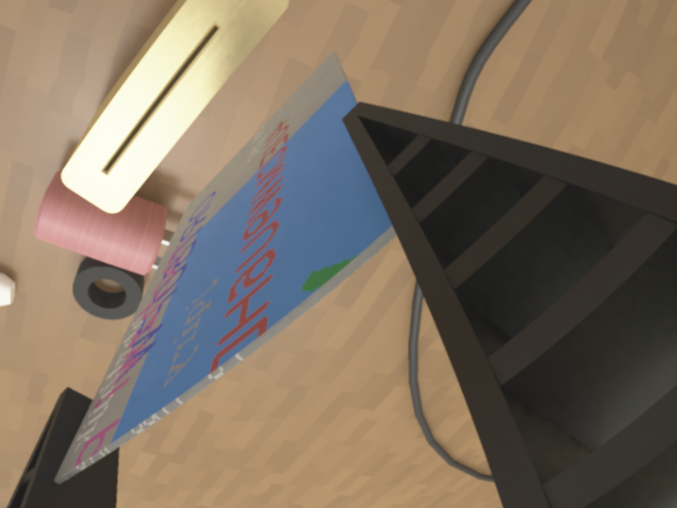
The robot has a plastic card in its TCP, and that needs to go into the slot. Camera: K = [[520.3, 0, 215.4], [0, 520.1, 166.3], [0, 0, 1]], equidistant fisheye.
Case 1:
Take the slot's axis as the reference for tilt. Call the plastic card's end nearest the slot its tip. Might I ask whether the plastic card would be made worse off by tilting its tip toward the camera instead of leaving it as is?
No

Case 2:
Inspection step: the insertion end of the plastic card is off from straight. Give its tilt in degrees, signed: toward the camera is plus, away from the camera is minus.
-5°

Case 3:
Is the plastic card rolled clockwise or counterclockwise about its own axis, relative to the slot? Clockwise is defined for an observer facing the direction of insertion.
Clockwise

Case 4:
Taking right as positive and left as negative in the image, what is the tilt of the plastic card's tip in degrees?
10°

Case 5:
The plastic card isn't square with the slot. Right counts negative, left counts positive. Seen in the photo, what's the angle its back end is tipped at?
10°
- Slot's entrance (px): [156, 103]
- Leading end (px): [258, 133]
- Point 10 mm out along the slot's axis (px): [153, 116]
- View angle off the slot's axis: 21°
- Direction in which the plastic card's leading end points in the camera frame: [0.16, -0.36, 0.92]

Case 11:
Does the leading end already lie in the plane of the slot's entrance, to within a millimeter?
No
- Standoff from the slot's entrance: 20.2 mm
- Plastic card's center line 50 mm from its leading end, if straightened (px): [281, 259]
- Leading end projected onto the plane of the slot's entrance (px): [252, 104]
